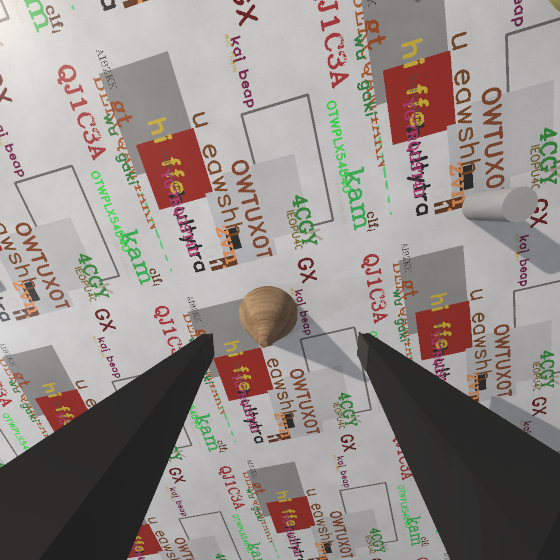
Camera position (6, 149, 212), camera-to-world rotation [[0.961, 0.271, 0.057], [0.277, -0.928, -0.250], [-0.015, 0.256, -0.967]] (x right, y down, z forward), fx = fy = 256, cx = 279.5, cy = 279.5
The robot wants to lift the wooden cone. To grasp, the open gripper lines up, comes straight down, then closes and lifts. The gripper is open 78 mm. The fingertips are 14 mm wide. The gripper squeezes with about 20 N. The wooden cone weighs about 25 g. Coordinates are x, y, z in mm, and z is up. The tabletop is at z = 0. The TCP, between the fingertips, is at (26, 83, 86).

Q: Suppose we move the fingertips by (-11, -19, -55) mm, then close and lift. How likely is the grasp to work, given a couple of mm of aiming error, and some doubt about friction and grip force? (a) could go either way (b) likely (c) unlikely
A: b

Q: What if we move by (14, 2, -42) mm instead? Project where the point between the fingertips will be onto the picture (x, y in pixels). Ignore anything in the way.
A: (304, 317)

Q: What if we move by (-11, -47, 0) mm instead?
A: (244, 409)
